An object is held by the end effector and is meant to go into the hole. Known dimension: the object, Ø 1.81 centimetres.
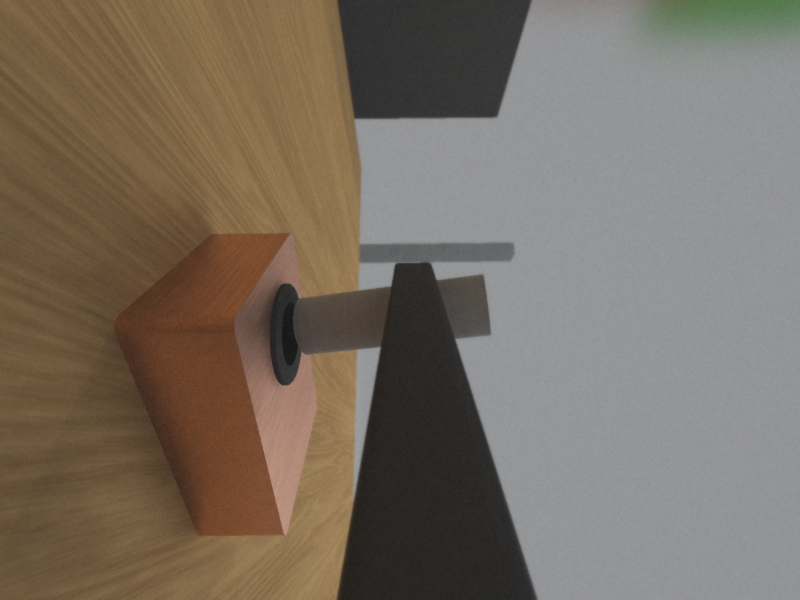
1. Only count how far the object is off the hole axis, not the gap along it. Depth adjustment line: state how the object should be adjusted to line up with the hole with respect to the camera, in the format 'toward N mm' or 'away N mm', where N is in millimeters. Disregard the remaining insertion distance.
toward 2.0 mm
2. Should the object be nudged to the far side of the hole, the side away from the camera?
No
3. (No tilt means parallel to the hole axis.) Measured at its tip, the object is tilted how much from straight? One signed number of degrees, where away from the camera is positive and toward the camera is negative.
+10.2°
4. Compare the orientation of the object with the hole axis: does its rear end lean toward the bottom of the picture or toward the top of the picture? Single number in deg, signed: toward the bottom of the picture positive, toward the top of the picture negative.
-5.7
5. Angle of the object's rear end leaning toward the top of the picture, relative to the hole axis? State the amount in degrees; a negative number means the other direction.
+5.7
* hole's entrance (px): (290, 333)
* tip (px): (305, 326)
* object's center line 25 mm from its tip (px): (382, 317)
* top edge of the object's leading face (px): (303, 297)
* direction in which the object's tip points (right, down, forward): [-0.98, 0.12, 0.17]
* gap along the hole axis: 4.1 mm
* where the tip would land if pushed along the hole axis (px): (292, 326)
